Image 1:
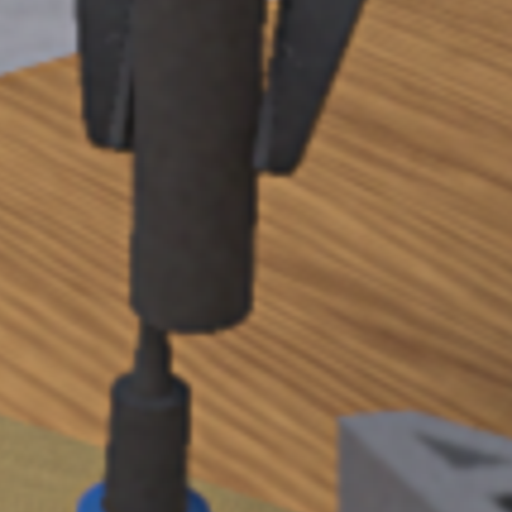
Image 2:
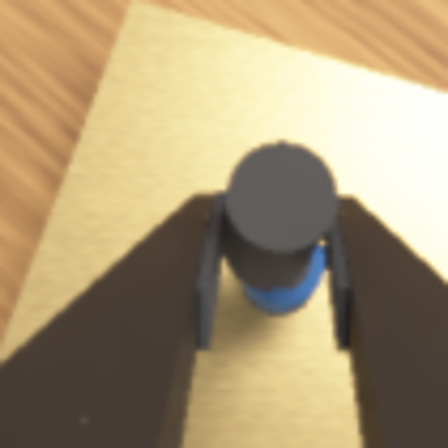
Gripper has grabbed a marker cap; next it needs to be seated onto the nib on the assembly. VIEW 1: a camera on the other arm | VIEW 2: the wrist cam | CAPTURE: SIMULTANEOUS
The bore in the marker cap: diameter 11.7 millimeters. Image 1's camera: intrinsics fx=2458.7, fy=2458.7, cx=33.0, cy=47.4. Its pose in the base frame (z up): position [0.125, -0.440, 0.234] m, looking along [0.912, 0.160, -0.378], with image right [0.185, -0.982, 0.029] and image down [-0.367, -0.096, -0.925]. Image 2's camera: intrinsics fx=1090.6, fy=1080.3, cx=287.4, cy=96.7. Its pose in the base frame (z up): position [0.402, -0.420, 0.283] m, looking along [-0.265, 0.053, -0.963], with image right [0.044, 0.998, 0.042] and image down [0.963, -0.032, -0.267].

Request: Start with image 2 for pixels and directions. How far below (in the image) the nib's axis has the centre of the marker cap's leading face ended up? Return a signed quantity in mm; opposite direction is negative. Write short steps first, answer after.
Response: Bottom at x=266, y=248, nib at x=290, y=243
Gap along the axis ≈ 0.3 mm
Pushed straight on, it lands at x=266, y=248
Its miss has a component of 4.8 px toward the bottom of the picture
Scale that way ≈ 5.85 px/mm
Offset = 4.8 / 5.85 = 0.8 mm
Final answer: 0.8

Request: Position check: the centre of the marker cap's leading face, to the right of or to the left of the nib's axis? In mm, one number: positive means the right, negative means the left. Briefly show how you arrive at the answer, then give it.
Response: Bottom at x=266, y=248, nib at x=290, y=243
Gap along the axis ≈ 0.3 mm
Pushed straight on, it lands at x=266, y=248
Its miss has a component of 23.6 px to the left
Scale that way ≈ 5.9 px/mm
Offset = 23.6 / 5.9 = 4.0 mm
Final answer: -4.0
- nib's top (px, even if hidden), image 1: x=155, y=307
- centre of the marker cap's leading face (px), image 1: x=190, y=306
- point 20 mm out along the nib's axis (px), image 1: x=164, y=150
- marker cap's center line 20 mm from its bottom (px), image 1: x=196, y=150
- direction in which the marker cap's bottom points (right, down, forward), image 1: [-0.01, 0.92, 0.38]
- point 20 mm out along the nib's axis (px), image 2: x=295, y=226
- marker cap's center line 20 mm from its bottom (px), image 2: x=272, y=229
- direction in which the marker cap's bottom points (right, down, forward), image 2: [-0.06, 0.28, 0.96]
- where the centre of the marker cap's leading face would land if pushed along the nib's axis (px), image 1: x=190, y=308

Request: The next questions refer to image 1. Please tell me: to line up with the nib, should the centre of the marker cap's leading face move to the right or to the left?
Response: left
